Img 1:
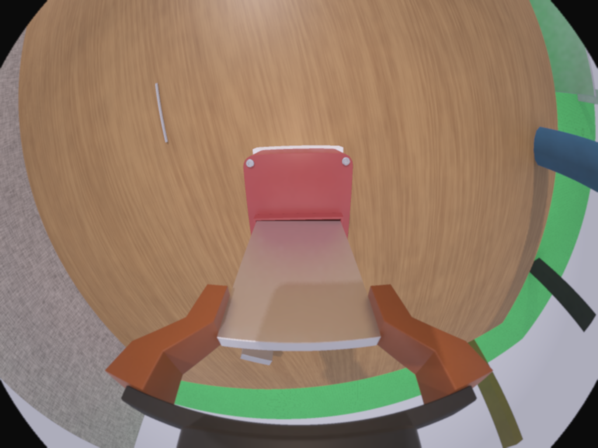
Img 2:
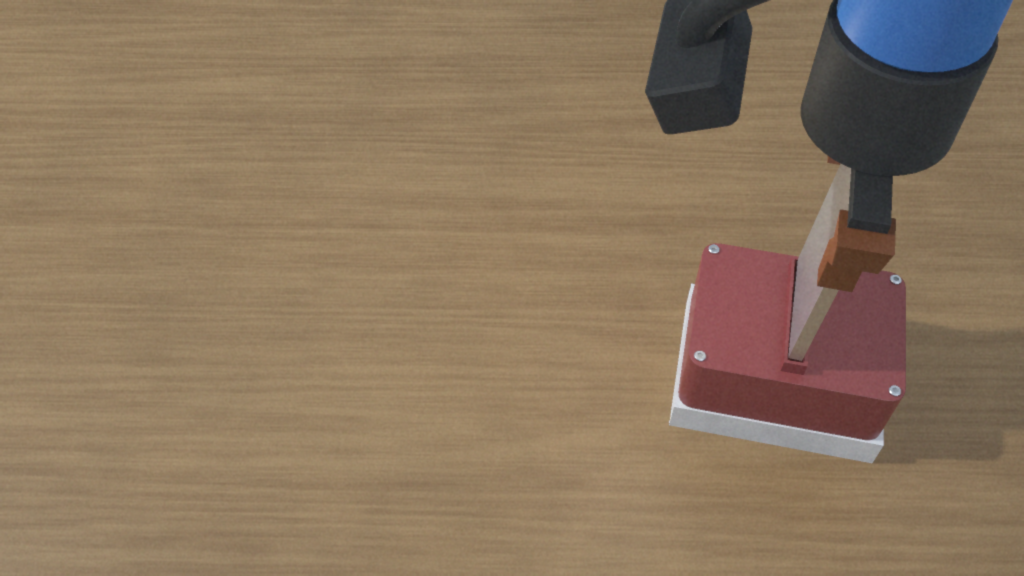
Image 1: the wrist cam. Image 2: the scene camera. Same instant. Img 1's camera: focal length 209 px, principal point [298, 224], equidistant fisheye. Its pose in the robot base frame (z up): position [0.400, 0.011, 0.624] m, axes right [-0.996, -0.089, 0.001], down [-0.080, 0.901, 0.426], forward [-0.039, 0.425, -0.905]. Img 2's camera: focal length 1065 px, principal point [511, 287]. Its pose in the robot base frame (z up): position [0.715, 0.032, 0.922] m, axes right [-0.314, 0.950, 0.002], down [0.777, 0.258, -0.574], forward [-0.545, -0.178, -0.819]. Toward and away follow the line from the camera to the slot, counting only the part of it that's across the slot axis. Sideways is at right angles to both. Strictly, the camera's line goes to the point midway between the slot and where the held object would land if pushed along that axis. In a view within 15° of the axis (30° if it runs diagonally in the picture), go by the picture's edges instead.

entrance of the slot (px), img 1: [298, 224]
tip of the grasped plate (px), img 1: [298, 225]
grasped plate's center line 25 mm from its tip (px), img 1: [298, 244]
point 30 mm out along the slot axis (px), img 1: [298, 246]
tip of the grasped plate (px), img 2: [799, 308]
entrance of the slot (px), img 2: [799, 308]
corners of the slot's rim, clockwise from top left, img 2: [795, 259], [810, 261], [803, 362], [788, 359]
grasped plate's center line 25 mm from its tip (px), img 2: [813, 279]
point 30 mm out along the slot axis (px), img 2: [813, 273]
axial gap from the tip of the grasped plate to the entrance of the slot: 0.4 mm
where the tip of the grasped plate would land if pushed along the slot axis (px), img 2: [799, 308]
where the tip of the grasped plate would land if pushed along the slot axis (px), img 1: [298, 224]
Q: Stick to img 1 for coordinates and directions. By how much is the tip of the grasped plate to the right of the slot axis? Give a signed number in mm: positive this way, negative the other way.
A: 0.0
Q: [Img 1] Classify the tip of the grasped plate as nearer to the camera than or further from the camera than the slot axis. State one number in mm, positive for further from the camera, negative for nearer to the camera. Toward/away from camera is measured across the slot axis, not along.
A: 0.0
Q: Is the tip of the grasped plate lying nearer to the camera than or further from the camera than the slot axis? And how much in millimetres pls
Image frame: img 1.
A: 0.0 mm
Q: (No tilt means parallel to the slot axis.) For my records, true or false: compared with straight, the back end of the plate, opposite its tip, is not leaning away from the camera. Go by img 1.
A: False
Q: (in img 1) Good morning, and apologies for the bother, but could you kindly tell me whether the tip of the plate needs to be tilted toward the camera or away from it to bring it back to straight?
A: Away
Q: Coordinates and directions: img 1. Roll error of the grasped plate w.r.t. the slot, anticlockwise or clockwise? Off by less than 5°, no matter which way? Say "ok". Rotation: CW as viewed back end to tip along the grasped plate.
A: ok
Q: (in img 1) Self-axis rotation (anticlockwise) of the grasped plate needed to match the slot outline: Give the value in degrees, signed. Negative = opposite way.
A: 1
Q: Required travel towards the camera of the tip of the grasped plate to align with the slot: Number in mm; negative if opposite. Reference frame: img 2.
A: 0.0
